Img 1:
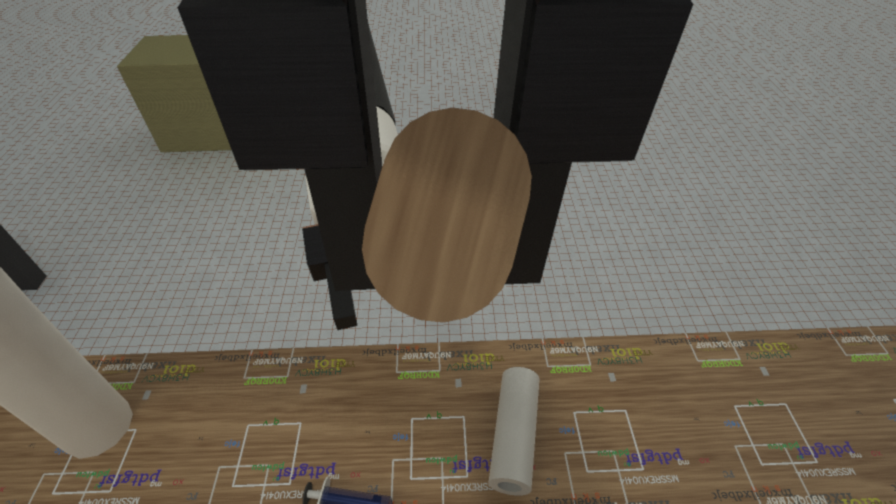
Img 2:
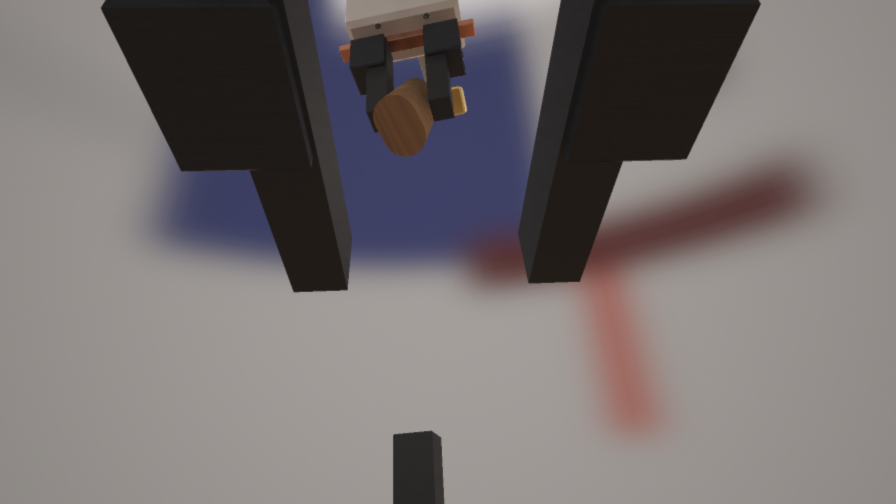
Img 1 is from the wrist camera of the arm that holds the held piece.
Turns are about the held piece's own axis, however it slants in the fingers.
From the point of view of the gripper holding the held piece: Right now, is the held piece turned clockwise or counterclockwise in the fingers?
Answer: Clockwise
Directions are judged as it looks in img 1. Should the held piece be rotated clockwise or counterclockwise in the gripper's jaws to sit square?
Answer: Counterclockwise
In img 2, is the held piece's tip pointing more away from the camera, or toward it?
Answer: Toward
